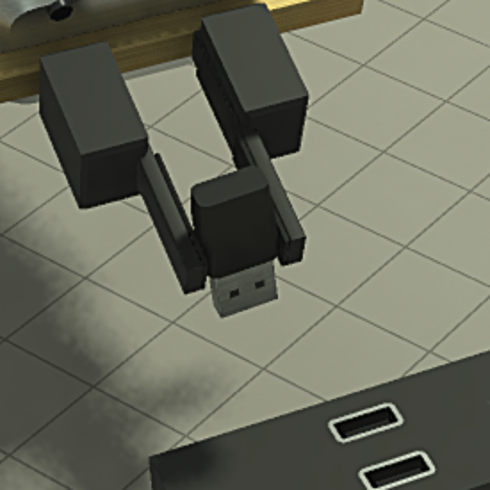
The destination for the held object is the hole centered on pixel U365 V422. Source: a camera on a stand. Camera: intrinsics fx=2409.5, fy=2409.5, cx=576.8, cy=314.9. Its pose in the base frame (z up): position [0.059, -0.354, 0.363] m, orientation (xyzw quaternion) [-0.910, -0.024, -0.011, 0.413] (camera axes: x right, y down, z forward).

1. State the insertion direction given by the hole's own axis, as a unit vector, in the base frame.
[0.00, 0.00, -1.00]
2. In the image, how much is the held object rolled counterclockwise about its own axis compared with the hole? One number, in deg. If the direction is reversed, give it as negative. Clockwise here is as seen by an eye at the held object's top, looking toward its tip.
0.0
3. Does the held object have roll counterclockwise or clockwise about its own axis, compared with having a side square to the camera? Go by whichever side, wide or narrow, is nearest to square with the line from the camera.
counterclockwise
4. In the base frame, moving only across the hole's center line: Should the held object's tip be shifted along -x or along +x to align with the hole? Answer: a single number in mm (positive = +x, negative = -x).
23
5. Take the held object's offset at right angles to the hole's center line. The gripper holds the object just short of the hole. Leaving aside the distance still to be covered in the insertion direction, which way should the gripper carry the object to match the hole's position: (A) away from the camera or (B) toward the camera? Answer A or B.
B
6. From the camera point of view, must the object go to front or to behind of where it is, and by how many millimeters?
To front, 5 mm
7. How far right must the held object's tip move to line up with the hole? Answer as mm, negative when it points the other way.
23
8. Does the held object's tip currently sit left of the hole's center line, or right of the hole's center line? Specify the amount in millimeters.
23 mm left
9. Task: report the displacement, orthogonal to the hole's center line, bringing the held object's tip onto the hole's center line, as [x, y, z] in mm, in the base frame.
[23.1, -1.2, 0.0]
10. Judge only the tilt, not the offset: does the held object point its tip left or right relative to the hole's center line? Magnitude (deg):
2.8° right
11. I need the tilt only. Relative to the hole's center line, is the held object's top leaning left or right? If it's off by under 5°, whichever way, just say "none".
none
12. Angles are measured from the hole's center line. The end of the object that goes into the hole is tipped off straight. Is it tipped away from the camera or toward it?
away
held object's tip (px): [245, 302]
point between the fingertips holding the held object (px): [245, 265]
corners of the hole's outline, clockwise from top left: [332, 423], [389, 405], [399, 421], [342, 439]
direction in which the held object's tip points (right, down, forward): [0.00, 0.70, 0.72]
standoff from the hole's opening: 30 mm
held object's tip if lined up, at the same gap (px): [363, 312]
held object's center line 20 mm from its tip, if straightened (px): [240, 222]
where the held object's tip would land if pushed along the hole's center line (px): [253, 412]
